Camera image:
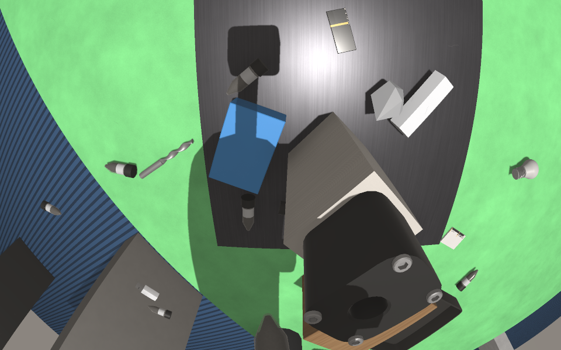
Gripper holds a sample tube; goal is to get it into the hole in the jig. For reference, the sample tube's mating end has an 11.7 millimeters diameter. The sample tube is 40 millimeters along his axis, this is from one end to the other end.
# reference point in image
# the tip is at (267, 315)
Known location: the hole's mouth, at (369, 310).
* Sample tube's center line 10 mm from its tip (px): (270, 337)
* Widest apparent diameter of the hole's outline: 40 px
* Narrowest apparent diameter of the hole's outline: 21 px
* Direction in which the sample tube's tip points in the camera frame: [-0.12, -0.45, 0.89]

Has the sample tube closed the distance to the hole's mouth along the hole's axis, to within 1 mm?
Yes
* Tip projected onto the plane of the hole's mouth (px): (267, 314)
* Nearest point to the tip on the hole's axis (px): (369, 311)

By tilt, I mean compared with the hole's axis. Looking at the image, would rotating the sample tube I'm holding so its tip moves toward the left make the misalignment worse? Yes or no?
Yes

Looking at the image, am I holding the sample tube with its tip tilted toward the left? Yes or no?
Yes

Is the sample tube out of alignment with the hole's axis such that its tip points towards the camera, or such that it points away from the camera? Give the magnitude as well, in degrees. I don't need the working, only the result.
3° towards
